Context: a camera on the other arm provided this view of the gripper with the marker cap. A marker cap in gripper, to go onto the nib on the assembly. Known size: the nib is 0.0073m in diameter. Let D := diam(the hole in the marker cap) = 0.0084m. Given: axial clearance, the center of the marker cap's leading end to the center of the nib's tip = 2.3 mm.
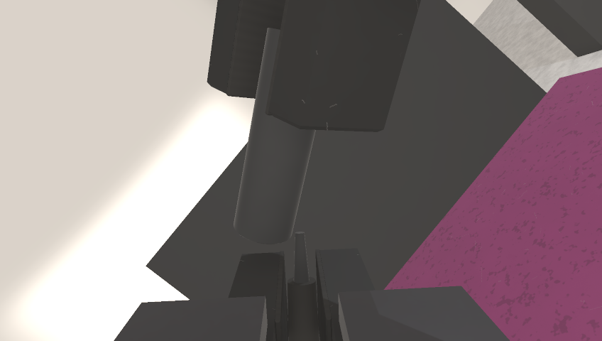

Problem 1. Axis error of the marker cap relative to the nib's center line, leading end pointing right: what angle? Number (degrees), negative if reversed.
-13
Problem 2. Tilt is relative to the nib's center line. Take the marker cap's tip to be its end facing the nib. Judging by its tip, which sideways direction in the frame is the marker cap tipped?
Left
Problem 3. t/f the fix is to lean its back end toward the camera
false
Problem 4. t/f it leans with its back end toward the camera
true
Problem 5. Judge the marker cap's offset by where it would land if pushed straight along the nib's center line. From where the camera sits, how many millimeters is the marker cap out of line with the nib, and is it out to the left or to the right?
8.0 mm, to the left
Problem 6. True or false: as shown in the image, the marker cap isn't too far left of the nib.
False
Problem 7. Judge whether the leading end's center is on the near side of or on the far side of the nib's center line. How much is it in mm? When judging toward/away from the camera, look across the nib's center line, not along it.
6.5 mm to the near side
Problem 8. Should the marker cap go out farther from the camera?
Yes
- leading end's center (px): [262, 229]
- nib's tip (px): [299, 232]
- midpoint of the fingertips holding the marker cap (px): [288, 107]
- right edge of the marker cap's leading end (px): [291, 234]
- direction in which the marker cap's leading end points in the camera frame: [-0.21, 0.93, 0.31]
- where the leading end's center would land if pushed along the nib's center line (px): [263, 240]
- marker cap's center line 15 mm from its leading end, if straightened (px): [259, 158]
